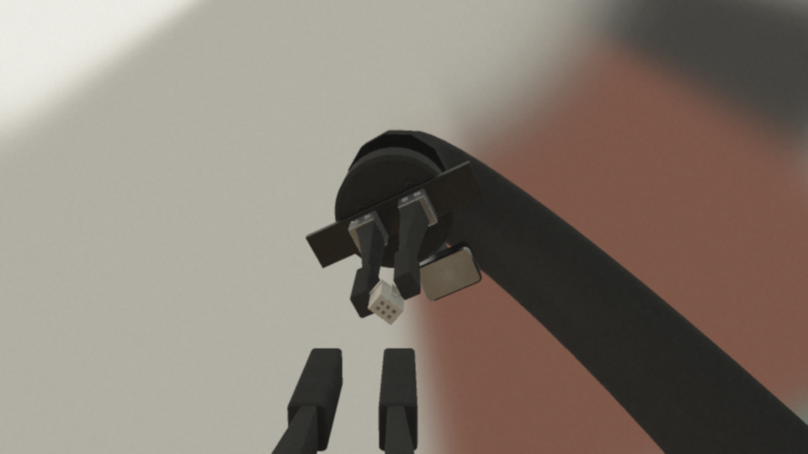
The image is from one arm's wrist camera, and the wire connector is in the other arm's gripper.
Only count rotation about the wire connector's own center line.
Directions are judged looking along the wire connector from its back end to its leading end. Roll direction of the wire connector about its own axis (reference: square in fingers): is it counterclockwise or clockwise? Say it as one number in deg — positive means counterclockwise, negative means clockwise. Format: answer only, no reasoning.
-26

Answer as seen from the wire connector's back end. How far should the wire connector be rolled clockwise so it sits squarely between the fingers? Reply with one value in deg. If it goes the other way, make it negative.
-26

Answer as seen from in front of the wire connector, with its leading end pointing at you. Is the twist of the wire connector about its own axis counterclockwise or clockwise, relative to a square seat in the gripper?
counterclockwise
